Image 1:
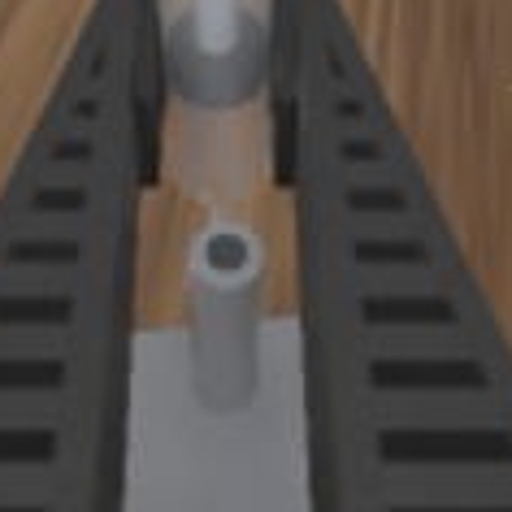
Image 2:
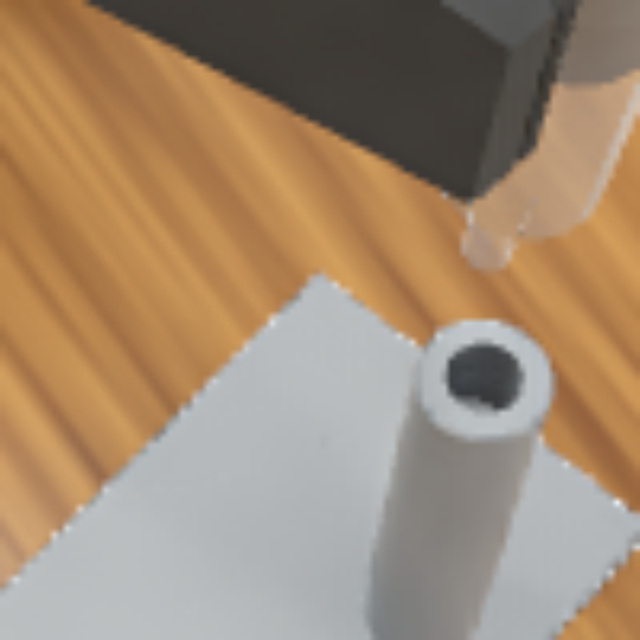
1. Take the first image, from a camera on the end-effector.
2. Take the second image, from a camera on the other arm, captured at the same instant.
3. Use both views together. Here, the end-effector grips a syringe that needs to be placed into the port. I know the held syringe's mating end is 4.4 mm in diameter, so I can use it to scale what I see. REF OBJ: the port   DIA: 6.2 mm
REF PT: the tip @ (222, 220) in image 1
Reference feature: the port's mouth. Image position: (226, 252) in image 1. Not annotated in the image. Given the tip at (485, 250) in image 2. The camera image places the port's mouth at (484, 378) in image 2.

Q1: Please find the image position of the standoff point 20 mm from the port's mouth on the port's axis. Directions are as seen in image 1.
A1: (227, 170)
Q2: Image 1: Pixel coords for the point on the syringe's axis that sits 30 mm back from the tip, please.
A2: (217, 64)
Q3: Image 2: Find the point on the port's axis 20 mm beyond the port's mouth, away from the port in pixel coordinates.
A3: (524, 232)
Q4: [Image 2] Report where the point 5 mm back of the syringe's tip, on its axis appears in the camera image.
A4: (499, 213)
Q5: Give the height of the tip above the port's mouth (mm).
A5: 13.3 mm
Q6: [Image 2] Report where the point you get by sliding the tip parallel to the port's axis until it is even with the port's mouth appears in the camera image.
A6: (461, 346)
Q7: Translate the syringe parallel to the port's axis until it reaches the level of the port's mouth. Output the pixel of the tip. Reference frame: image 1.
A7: (222, 272)
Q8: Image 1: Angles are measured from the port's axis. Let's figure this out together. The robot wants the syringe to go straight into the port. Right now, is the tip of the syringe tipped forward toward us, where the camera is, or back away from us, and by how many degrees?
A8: Forward toward us, 3 degrees.
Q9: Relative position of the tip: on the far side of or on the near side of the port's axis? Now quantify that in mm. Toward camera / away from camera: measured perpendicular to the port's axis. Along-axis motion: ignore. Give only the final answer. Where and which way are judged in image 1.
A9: near side, 3.2 mm
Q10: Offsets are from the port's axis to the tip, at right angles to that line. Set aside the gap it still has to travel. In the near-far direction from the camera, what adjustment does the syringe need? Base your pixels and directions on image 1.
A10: Move it farther from the camera.
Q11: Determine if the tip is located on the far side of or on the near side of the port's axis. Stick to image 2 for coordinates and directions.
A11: far side
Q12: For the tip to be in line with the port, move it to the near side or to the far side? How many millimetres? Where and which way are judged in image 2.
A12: near side, 2.2 mm
